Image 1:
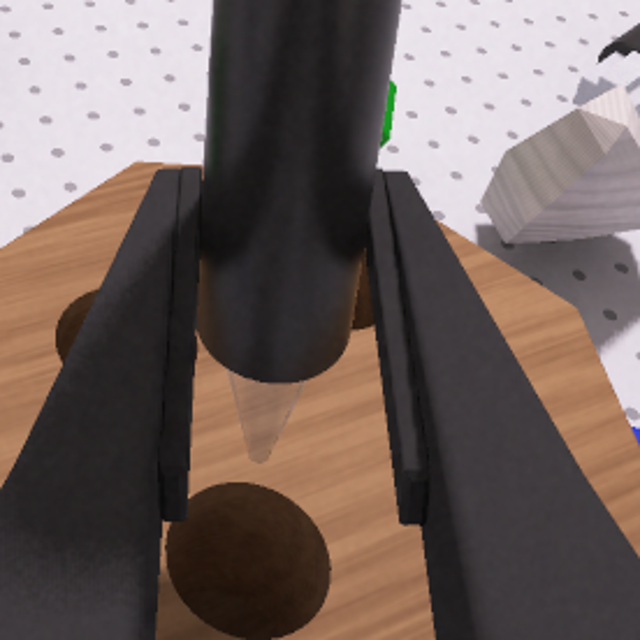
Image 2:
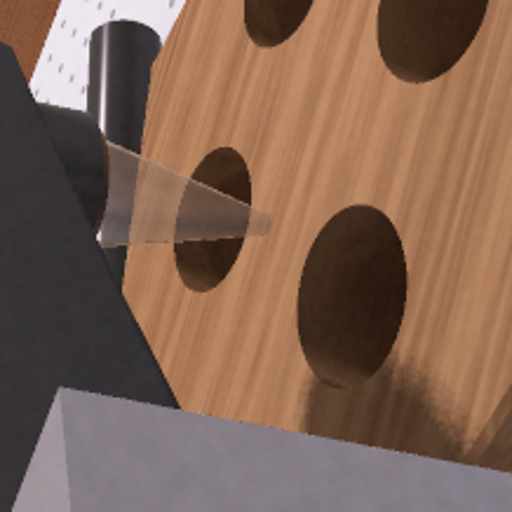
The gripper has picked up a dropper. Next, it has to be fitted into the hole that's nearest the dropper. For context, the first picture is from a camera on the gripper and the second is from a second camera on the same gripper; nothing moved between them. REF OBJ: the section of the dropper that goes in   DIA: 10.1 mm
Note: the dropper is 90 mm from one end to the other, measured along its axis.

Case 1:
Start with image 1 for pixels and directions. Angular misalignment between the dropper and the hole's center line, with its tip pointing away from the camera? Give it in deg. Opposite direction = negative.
+4
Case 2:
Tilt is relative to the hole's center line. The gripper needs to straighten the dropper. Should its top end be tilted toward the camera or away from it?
away
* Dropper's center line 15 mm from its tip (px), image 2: [118, 197]
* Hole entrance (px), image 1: [248, 556]
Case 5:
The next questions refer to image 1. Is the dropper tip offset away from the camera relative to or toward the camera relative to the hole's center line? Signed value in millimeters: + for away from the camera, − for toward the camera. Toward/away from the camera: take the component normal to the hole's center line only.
+6.1
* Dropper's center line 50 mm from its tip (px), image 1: [301, 46]
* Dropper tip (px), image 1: [258, 454]
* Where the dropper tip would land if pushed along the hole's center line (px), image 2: [325, 244]
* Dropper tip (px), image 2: [265, 224]
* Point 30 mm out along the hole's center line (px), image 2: [51, 196]
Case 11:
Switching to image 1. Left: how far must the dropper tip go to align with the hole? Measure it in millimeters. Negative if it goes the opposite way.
-1.7
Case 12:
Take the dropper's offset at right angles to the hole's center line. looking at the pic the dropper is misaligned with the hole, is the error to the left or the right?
to the left
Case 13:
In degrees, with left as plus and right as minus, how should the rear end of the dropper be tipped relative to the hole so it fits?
-6°
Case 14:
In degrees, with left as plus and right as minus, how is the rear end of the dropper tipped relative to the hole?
+6°
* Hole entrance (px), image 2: [348, 293]
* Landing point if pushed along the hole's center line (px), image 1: [246, 497]
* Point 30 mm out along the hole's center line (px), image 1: [310, 336]
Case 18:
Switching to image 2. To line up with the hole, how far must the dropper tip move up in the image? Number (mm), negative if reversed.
-3.5
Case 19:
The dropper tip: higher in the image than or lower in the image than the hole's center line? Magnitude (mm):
Higher, 3.5 mm
